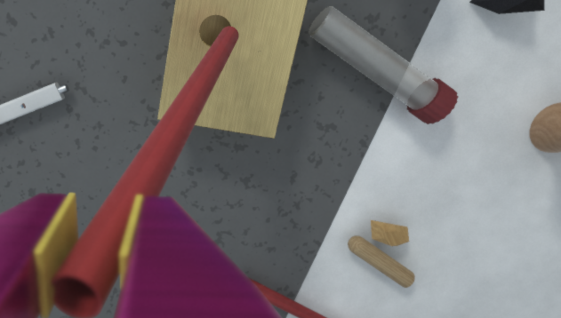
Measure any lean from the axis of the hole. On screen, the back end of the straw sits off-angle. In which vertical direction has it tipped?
Down

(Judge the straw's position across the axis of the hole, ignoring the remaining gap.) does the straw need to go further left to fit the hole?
yes

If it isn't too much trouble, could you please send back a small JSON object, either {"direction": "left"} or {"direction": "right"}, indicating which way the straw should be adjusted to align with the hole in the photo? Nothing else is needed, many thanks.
{"direction": "left"}

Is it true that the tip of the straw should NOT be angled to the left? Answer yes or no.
no

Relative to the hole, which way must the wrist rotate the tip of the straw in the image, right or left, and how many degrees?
Left, 12 degrees
